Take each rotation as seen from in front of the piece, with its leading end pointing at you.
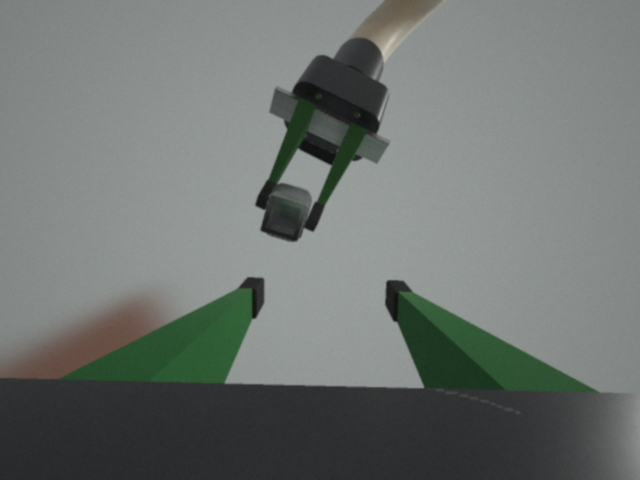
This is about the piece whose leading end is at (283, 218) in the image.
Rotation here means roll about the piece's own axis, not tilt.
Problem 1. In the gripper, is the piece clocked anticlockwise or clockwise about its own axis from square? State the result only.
Anticlockwise
